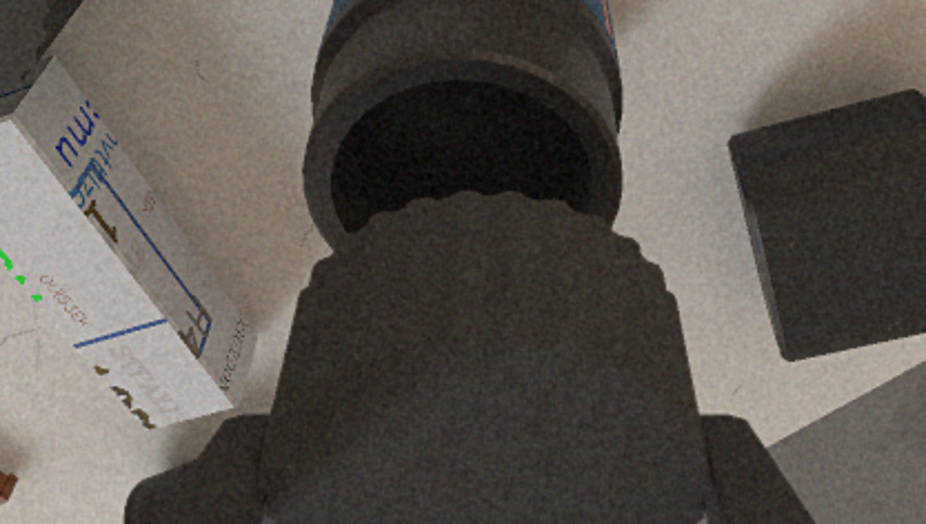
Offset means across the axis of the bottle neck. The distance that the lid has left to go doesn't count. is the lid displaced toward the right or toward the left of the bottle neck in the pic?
toward the right

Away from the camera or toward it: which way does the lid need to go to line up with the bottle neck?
toward

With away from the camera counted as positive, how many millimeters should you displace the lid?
-8.8 mm
